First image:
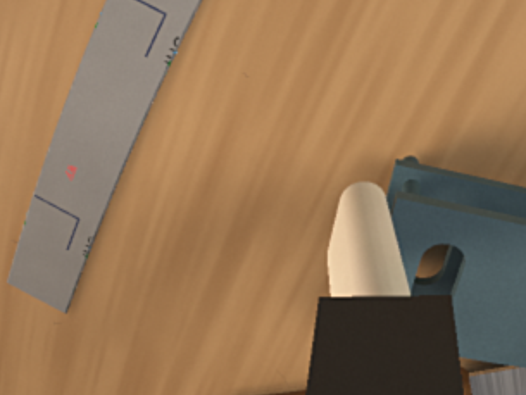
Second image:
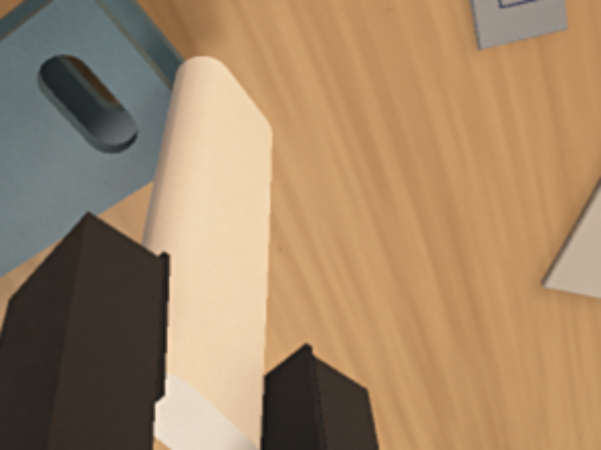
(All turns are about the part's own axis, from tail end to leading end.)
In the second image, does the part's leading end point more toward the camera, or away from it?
away
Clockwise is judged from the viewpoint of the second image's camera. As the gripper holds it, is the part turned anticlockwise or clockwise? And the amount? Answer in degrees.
clockwise, 15 degrees
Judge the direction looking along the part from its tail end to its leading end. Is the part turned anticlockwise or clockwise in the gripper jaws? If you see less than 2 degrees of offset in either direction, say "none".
clockwise
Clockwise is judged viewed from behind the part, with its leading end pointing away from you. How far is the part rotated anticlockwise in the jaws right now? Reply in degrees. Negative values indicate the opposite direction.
-15
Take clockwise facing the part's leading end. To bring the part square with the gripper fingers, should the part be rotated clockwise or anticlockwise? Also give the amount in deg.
clockwise, 15 degrees
